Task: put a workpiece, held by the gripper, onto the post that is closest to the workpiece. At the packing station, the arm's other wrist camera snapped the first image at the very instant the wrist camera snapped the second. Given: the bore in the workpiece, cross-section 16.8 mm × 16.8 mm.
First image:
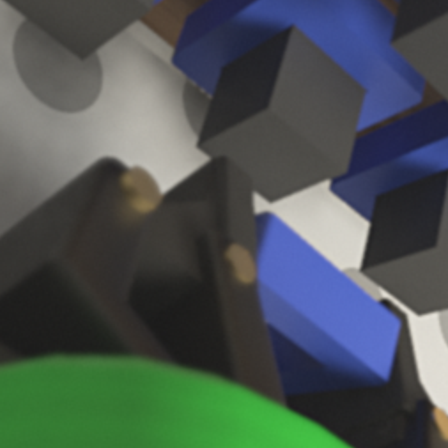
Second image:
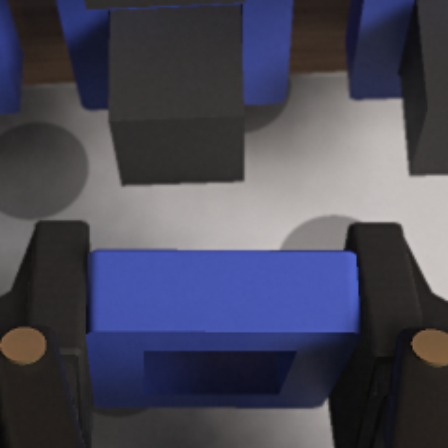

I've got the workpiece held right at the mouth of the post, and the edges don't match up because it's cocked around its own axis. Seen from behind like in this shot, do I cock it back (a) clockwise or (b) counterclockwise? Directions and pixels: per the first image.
b
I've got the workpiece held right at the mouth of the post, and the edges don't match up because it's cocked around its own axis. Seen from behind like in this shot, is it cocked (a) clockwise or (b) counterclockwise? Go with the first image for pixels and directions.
a
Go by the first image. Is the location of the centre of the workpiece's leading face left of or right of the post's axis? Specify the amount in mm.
Right, 3.7 mm
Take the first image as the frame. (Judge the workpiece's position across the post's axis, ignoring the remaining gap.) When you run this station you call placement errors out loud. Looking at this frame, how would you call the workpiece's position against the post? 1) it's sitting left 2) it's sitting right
2
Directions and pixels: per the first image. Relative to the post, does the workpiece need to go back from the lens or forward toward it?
Forward toward the lens, 1.7 mm.
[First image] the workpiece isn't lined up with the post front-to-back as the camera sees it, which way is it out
back, away from the camera
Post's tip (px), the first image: [269, 159]
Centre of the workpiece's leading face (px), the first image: [260, 286]
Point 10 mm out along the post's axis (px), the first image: [253, 213]
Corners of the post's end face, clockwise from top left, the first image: [195, 146], [268, 108], [346, 172], [270, 204]
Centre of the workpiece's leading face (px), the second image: [214, 298]
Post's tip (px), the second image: [179, 153]
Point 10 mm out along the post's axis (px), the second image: [180, 224]
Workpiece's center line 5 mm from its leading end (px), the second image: [214, 337]
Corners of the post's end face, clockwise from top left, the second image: [108, 121], [244, 116], [244, 182], [121, 186]
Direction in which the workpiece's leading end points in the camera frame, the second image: [0.00, -0.94, 0.33]
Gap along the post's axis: 20.4 mm
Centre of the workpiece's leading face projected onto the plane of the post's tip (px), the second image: [210, 148]
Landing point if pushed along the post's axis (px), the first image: [291, 172]
